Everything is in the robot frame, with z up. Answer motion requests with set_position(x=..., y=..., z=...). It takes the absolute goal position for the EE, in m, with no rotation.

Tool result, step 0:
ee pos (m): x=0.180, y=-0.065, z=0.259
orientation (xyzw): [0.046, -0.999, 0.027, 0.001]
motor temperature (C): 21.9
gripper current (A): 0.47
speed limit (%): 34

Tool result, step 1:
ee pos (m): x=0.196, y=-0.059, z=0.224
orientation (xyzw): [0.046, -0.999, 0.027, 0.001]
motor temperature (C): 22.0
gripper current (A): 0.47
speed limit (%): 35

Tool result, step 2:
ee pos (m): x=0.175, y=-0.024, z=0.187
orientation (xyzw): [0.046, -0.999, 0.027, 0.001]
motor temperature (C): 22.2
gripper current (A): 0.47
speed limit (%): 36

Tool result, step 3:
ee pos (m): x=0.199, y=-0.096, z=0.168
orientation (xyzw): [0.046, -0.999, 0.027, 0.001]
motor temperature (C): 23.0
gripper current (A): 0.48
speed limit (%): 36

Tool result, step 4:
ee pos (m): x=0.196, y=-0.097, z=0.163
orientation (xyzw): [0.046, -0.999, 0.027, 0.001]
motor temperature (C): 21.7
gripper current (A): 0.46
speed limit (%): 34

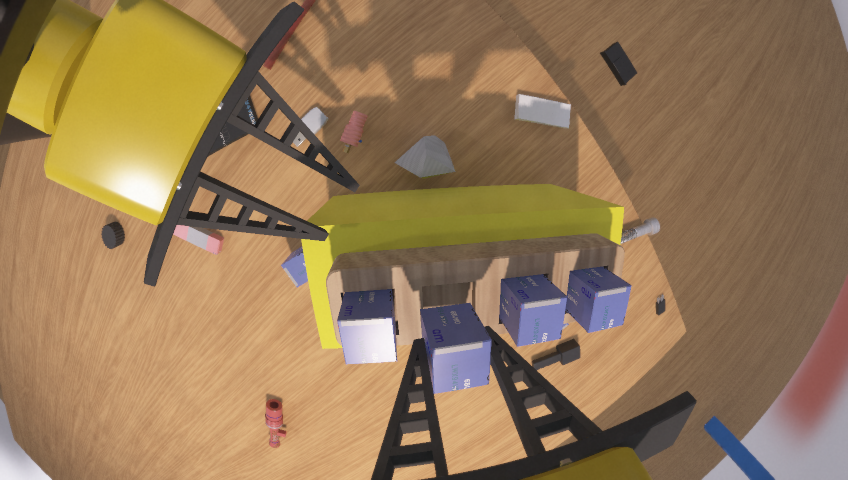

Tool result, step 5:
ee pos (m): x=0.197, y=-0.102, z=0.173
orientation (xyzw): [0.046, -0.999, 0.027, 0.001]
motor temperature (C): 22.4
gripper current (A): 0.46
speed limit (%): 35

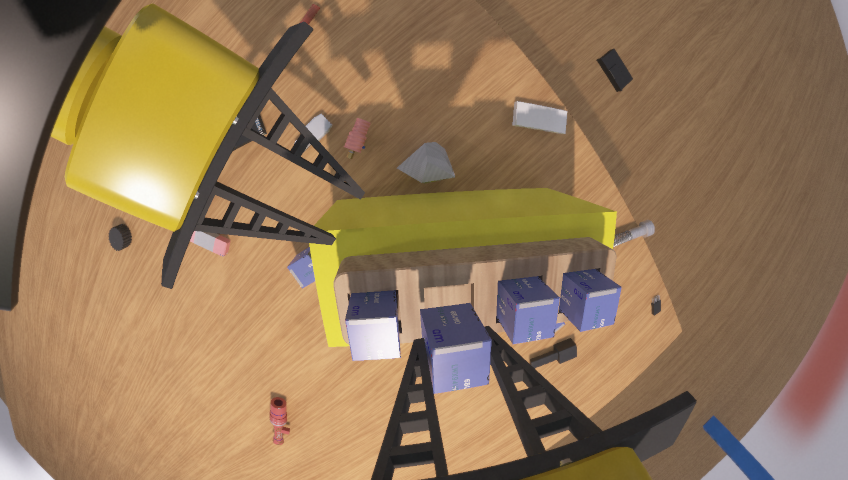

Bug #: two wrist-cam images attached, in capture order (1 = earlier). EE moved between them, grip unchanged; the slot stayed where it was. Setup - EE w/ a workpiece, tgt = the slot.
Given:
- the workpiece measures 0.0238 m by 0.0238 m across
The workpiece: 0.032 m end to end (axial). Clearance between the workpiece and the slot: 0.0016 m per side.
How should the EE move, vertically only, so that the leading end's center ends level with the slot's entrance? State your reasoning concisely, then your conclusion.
Now at x=0.197, y=-0.102, z=0.173
Move by x=0.000, y=0.000, z=-0.022
x: 0.197 + 0.000 = 0.197
y: -0.102 + 0.000 = -0.102
z: 0.173 - 0.022 = 0.151
Answer: set_position(x=0.197, y=-0.102, z=0.151)

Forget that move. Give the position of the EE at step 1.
x=0.196, y=-0.059, z=0.224

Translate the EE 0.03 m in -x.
set_position(x=0.167, y=-0.102, z=0.173)
